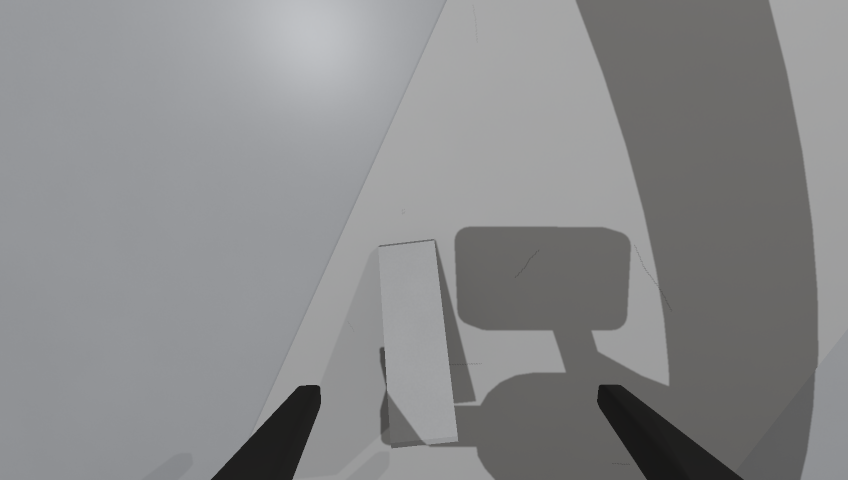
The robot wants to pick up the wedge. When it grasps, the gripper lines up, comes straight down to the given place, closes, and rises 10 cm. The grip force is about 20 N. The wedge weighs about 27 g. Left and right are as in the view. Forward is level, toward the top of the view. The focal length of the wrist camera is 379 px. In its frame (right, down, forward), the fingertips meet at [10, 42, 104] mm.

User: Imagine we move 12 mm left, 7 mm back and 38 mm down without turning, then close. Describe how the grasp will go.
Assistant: It's held firmly, and lifts cleanly.

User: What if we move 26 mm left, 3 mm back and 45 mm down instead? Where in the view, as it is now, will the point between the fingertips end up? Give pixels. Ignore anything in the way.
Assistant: [380, 330]

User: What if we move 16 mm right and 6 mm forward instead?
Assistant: [520, 375]

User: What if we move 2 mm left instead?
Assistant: [450, 394]

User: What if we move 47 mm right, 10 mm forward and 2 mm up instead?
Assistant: [638, 365]
